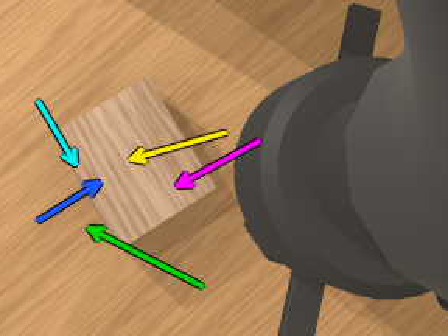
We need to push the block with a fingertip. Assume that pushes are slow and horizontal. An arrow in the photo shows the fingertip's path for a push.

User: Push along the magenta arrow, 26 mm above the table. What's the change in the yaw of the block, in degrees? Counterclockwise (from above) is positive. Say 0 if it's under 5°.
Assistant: -27
